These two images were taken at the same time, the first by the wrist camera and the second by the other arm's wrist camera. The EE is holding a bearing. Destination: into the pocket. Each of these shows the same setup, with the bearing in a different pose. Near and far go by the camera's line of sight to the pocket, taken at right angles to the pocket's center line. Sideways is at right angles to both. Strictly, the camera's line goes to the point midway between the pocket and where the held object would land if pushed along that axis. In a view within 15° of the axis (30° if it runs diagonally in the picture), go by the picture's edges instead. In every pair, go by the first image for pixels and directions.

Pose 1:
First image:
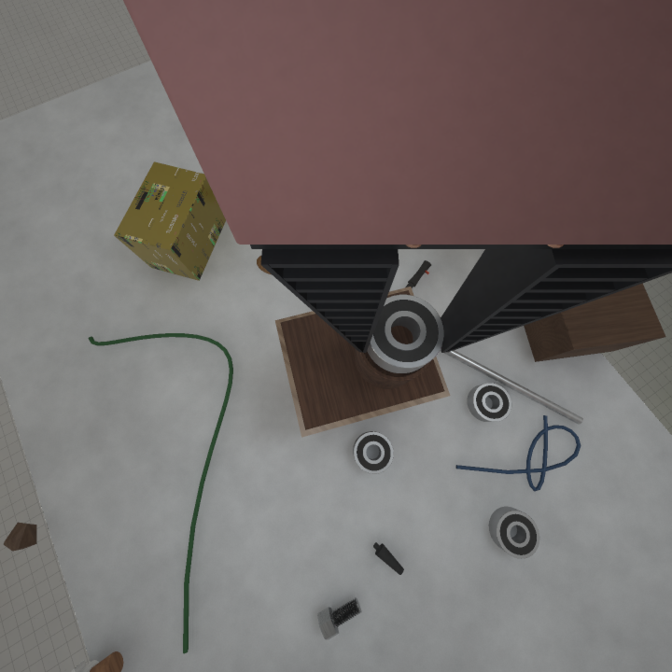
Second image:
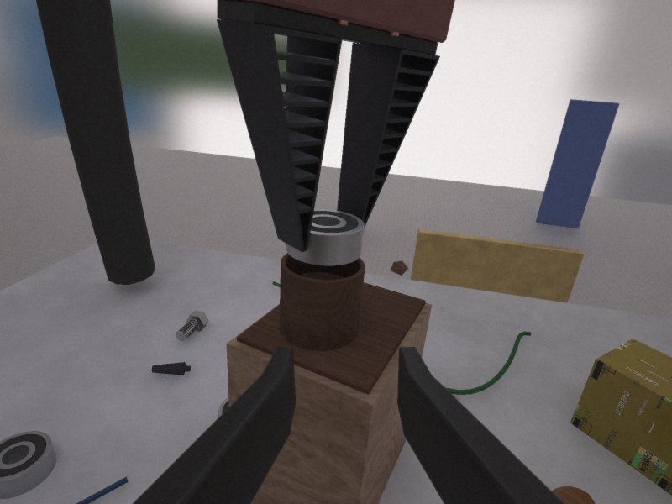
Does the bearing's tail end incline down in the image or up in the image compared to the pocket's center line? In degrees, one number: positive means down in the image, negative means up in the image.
0
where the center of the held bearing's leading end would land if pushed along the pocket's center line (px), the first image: (397, 341)
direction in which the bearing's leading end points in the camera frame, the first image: [0.00, 0.28, 0.96]

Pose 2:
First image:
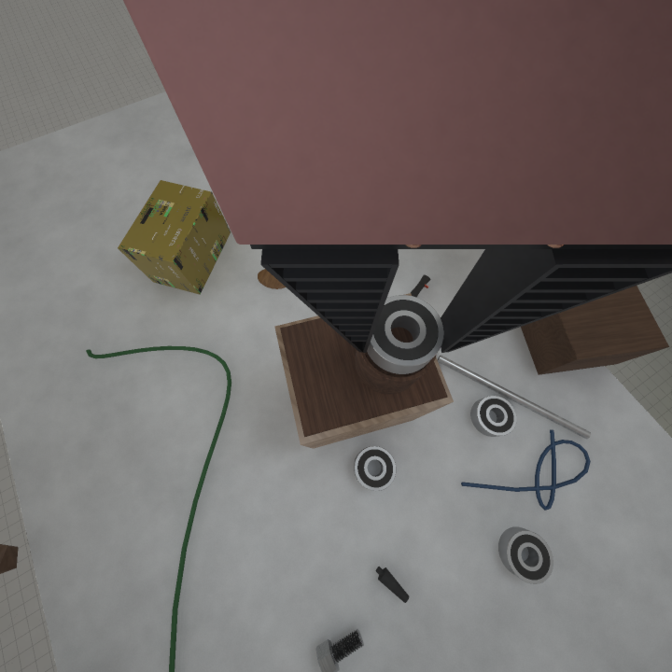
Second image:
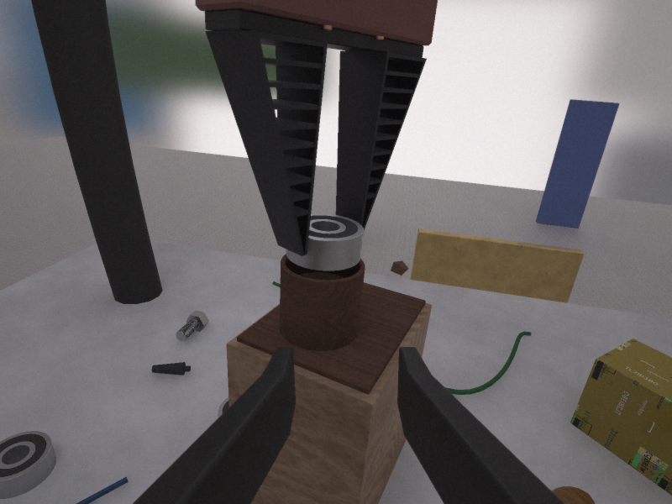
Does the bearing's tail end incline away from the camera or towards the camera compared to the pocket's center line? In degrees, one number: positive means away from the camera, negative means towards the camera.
0
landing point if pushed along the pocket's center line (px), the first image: (398, 342)
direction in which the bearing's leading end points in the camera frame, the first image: [0.00, 0.36, 0.93]

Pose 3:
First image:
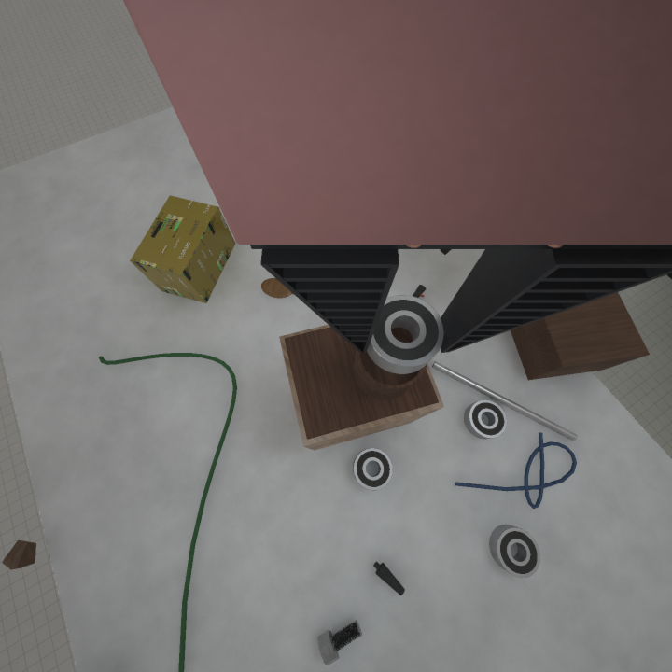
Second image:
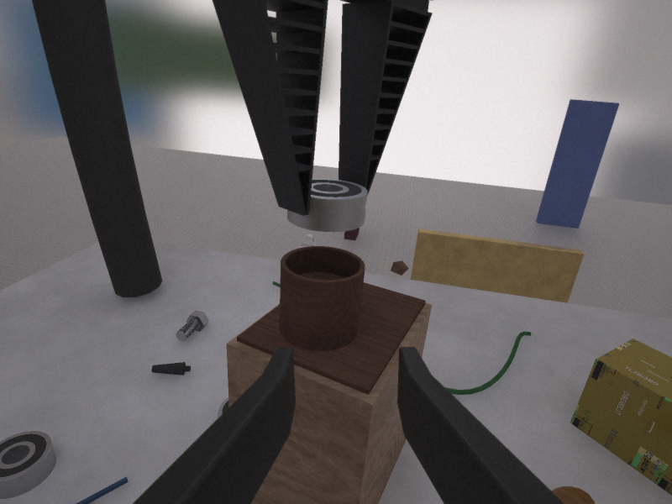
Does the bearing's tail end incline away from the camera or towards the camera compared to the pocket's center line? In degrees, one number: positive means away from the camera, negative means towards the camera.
0
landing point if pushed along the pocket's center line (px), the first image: (392, 353)
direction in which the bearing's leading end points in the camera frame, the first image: [0.00, 0.35, 0.94]

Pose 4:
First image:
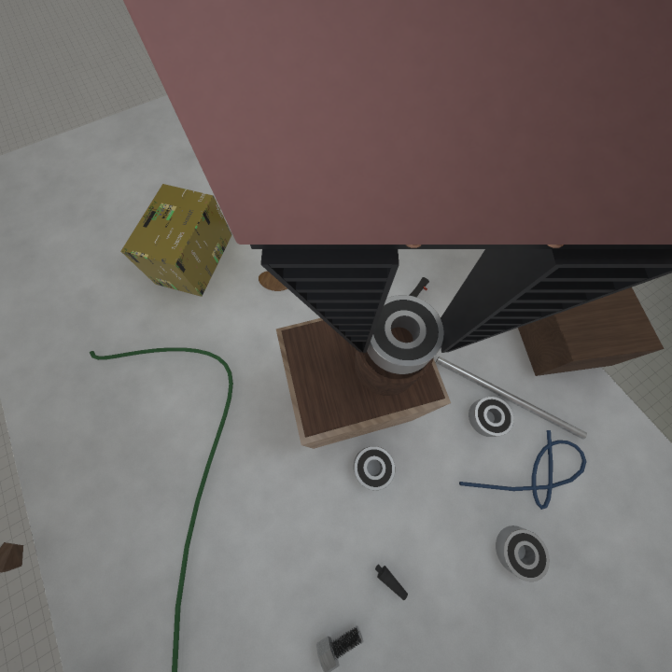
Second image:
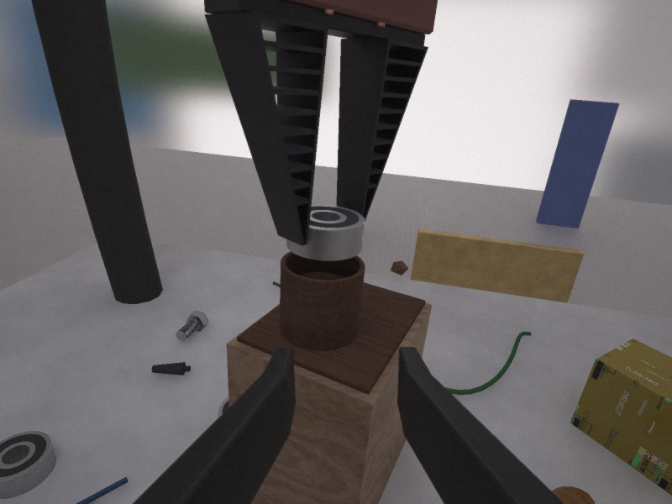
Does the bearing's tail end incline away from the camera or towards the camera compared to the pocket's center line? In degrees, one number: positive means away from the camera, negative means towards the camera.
0
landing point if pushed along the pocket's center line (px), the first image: (396, 345)
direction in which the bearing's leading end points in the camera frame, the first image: [0.00, 0.35, 0.94]

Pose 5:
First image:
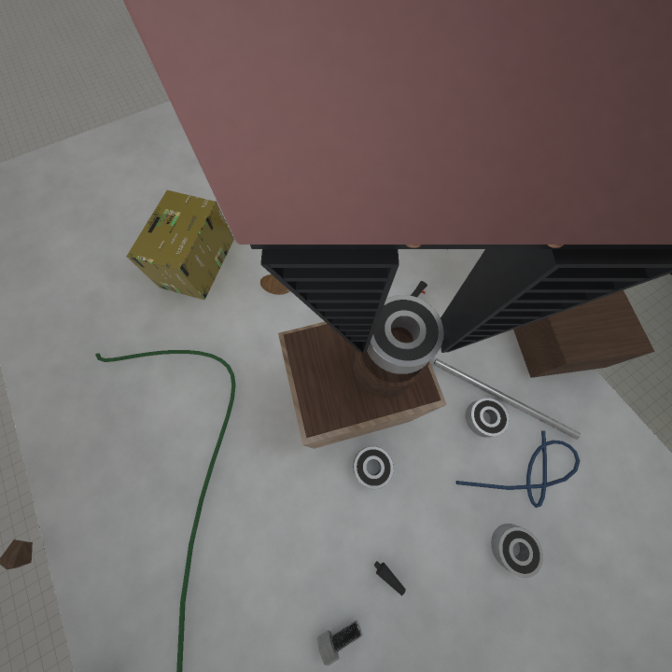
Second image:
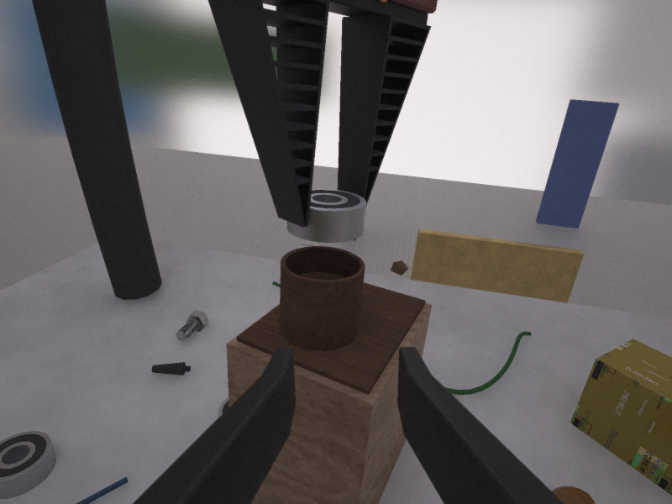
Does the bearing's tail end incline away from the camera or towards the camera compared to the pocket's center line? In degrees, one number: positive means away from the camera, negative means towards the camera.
-1
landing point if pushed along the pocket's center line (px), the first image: (393, 350)
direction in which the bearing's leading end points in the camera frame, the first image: [0.00, 0.34, 0.94]

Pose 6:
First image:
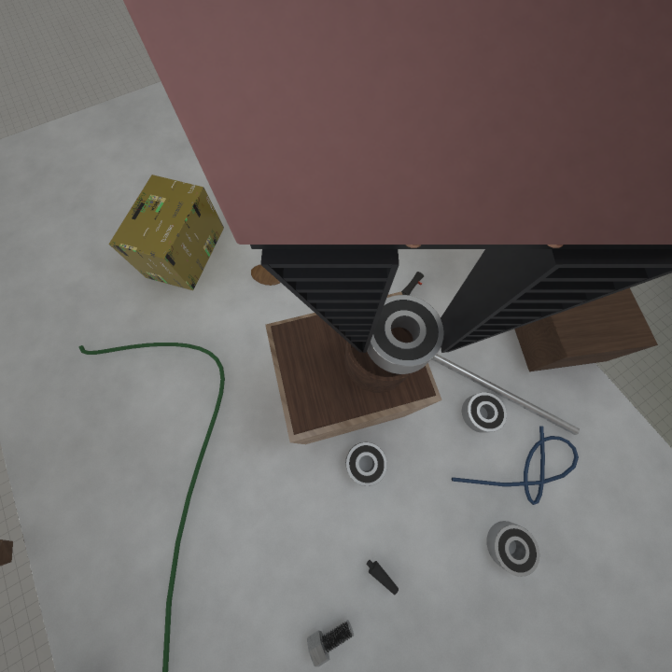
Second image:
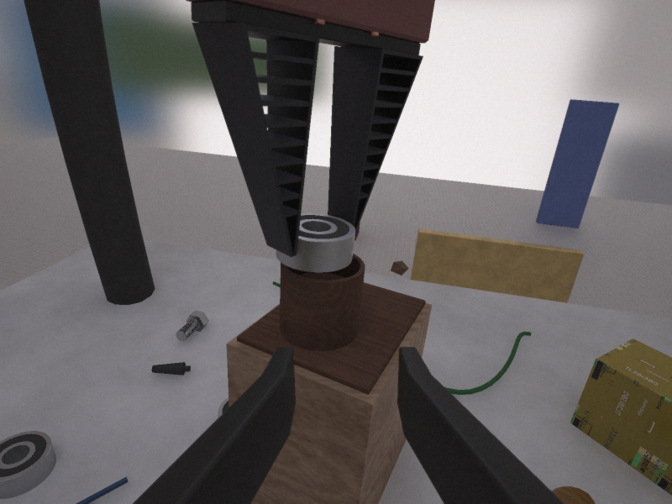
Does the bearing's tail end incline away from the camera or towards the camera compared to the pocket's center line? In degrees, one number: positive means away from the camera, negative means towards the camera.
+1
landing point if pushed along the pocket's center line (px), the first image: (397, 342)
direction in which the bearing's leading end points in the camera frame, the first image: [0.00, 0.35, 0.94]
